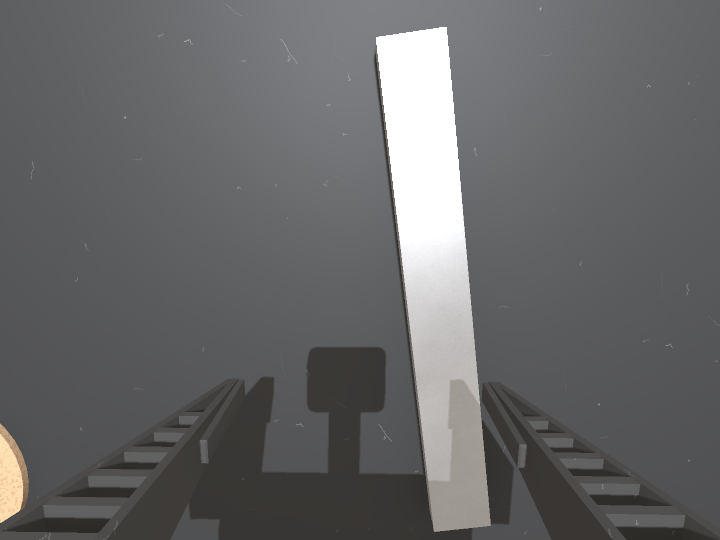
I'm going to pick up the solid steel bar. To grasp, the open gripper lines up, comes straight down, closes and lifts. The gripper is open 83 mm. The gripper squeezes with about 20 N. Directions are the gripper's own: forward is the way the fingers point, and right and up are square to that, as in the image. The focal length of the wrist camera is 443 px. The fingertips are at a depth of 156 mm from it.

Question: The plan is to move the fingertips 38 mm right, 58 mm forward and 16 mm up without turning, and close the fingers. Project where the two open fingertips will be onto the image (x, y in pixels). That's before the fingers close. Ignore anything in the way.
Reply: (356, 302) and (533, 304)

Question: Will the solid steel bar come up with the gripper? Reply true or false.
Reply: true
